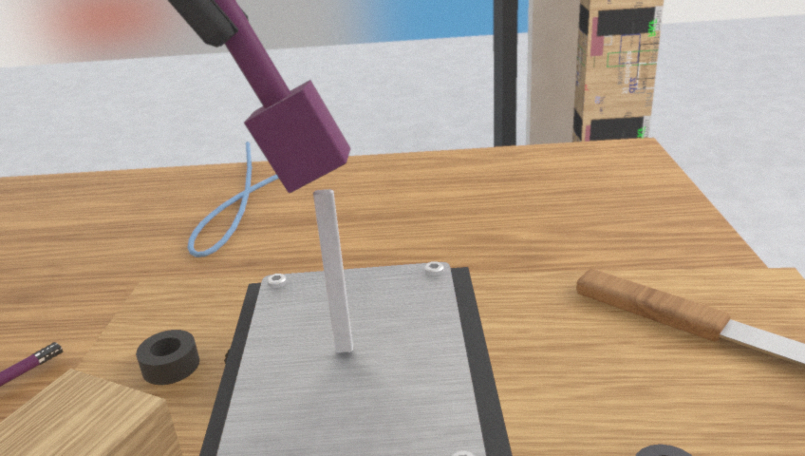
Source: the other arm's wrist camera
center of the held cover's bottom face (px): [320, 170]
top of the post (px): [323, 190]
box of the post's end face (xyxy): [314, 189, 331, 191]
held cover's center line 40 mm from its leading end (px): [229, 22]
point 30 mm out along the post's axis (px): [307, 71]
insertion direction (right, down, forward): [0.07, 0.87, 0.48]
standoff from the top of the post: 4.8 mm
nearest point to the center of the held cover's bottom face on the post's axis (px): [320, 172]
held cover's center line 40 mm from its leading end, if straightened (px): [298, 2]
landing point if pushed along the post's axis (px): [323, 188]
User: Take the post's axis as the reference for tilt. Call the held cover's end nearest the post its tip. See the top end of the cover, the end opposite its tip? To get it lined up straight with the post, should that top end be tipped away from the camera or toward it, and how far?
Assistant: Toward the camera, 10 degrees.
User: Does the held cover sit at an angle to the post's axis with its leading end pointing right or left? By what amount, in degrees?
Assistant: right, 23°
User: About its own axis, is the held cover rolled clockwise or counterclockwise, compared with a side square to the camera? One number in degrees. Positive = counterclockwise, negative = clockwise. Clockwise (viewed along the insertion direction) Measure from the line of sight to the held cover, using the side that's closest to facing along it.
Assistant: -15
